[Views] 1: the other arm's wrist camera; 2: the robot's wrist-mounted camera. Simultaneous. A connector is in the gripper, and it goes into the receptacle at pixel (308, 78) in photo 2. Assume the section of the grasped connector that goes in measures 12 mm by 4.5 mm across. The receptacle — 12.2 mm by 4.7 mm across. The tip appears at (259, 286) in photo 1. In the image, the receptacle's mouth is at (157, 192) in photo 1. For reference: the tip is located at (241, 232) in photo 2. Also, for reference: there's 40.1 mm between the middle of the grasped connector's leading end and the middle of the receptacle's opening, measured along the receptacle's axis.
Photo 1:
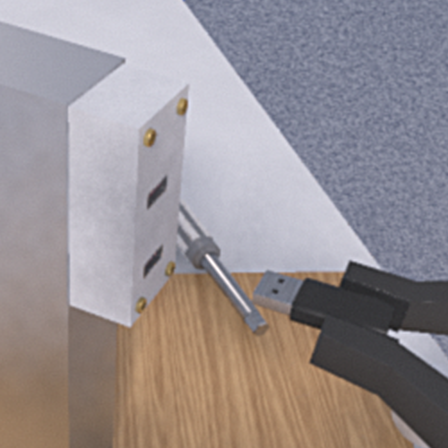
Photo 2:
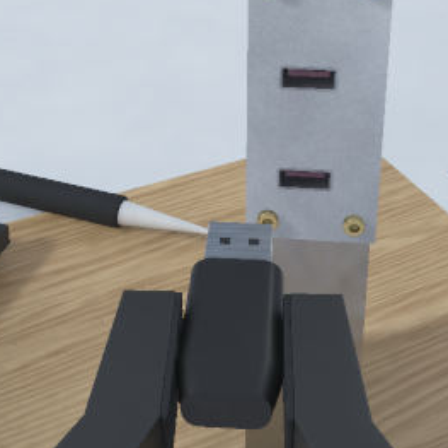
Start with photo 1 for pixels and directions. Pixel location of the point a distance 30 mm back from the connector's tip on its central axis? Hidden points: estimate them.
(357, 316)
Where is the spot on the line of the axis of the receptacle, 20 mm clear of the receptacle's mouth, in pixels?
(216, 211)
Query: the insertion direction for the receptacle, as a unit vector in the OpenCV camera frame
[-0.93, -0.30, 0.23]
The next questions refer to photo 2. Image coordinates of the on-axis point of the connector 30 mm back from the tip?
(230, 357)
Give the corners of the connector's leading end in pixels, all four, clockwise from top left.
(209, 220), (272, 223), (272, 243), (209, 240)
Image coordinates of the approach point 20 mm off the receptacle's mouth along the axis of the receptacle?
(307, 123)
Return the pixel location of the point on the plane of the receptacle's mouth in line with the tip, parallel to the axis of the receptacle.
(255, 122)
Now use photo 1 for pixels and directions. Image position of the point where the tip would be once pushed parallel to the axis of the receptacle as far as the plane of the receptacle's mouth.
(137, 244)
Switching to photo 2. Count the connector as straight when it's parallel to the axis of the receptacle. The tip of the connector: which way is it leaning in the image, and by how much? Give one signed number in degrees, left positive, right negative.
2°
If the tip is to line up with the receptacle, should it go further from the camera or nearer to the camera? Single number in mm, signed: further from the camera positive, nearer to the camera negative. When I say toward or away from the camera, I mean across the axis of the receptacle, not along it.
-12.7
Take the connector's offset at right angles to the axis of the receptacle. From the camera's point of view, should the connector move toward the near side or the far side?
Toward the near side.
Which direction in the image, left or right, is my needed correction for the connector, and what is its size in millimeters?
Right, 11.6 mm
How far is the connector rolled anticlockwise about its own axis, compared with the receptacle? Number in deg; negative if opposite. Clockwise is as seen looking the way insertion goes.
0
